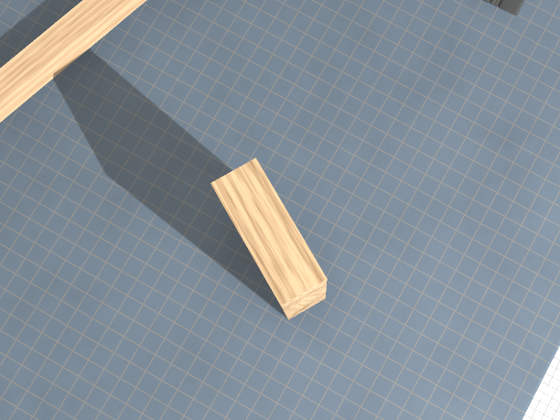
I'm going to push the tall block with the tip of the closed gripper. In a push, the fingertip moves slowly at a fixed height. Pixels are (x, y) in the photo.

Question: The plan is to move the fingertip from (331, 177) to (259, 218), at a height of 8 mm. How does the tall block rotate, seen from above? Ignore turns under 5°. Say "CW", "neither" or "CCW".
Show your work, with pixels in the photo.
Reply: In the photo, it goes mostly left.
The center of mass is at (273, 246). Projected to the push's height, it's at (277, 257).
The push's line passes above the center of mass.
Pushing left, above the center of mass, turns it counterclockwise.
Answer: CCW
